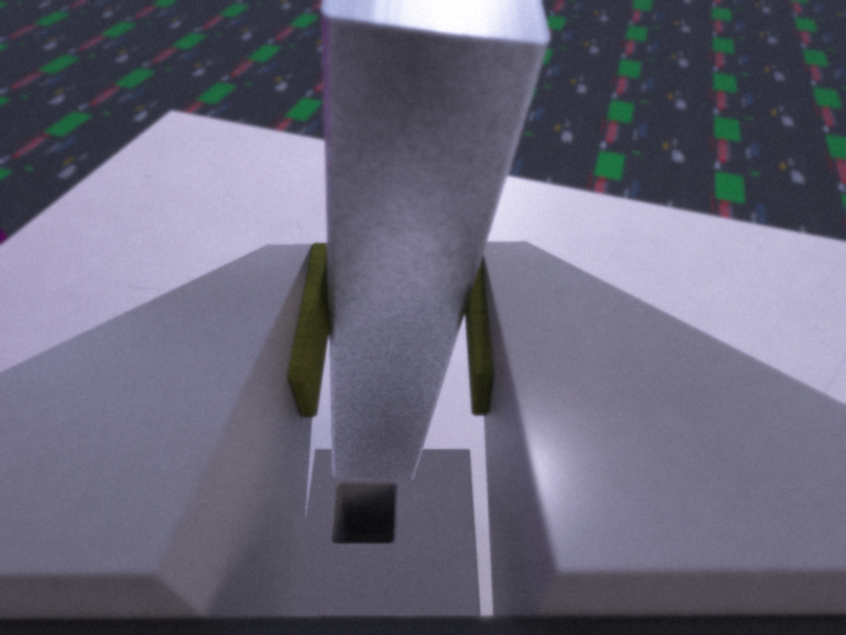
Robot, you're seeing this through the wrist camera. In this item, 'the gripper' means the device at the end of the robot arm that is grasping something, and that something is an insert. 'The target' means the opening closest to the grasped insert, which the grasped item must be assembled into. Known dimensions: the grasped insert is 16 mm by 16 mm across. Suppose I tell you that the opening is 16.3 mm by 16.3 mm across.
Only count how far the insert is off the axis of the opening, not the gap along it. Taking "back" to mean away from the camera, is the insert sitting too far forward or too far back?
too far forward
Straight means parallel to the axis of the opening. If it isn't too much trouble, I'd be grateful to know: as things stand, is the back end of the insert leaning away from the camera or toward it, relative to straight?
Toward
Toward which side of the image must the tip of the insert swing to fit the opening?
Right
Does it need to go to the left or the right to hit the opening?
left
